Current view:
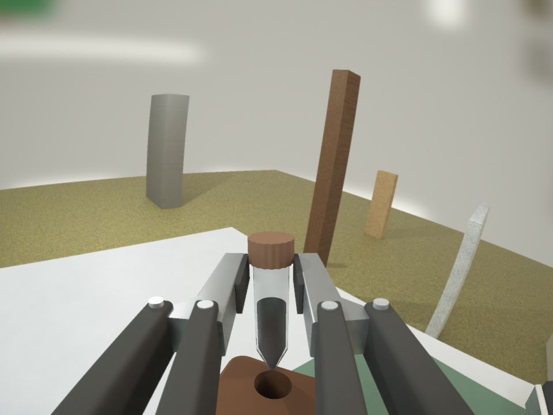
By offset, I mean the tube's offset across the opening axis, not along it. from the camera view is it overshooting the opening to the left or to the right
to the left
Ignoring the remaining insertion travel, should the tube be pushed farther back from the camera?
No.
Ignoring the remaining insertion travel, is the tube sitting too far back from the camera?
Yes.
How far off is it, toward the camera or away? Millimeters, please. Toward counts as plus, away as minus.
-10.5 mm
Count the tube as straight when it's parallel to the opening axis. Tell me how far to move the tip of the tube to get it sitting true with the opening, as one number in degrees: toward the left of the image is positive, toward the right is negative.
8.5°
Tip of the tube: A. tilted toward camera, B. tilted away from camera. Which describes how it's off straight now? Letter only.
A
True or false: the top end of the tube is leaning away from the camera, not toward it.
True
